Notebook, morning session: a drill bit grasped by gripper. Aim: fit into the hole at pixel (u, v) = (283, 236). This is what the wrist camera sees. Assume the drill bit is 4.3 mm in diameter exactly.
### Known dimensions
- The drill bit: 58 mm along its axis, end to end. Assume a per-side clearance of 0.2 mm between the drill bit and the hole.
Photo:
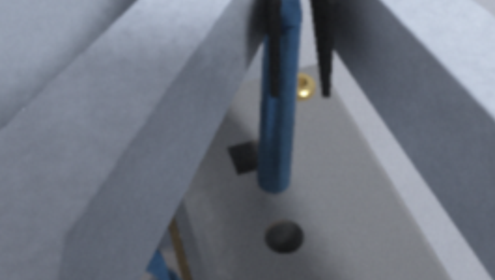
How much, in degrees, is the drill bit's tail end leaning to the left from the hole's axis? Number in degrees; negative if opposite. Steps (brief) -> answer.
Leading end at (273, 181)
20 mm back along its center line: (280, 62)
If it were straight, that would be at (269, 57)
The difference has a component of 10.7 px to the right
At about 8.67 px/mm, that's 10.7 / 8.67 = 1.2 mm
Its tail end leans asin(1.2 / 20) = 3° that way, so its leading end points to the left
Answer: -3
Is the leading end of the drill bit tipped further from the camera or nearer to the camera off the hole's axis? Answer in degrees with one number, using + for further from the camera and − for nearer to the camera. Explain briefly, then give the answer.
Leading end at (273, 181)
20 mm back along its center line: (280, 62)
If it were straight, that would be at (269, 57)
The difference has a component of 4.5 px nearer to the camera
At about 5.81 px/mm, that's 4.5 / 5.81 = 0.8 mm
Its tail end leans asin(0.8 / 20) = 2° that way, so its leading end points further from the camera
Answer: 2
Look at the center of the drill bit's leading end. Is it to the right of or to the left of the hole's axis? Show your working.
Leading end at (273, 181), hole at (283, 236)
Gap along the axis ≈ 0.3 mm
Pushed straight in, it lands at (273, 183)
Its miss has a component of 8.7 px to the left
Scale that way ≈ 8.16 px/mm
Offset = 8.7 / 8.16 = 1.1 mm
Answer: left
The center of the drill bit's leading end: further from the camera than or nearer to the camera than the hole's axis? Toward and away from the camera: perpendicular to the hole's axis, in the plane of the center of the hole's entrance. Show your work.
Leading end at (273, 181), hole at (283, 236)
Gap along the axis ≈ 0.3 mm
Pushed straight in, it lands at (273, 183)
Its miss has a component of 53.3 px further from the camera
Scale that way ≈ 6.84 px/mm
Offset = 53.3 / 6.84 = 7.8 mm
Answer: further
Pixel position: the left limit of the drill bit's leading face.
(260, 181)
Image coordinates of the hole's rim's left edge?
(263, 236)
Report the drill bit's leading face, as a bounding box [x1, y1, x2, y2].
[260, 170, 287, 193]
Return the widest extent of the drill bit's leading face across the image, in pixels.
27
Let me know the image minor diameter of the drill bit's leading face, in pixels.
22
